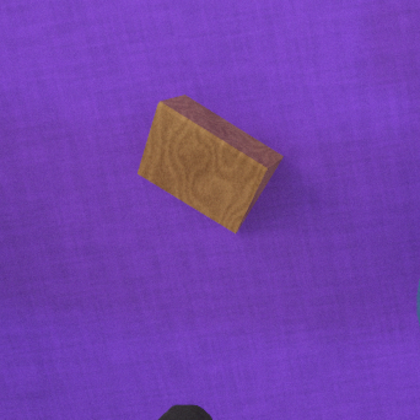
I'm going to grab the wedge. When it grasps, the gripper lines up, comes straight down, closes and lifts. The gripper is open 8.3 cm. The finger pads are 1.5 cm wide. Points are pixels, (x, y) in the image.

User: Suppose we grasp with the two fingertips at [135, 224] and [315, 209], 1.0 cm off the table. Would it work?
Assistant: No
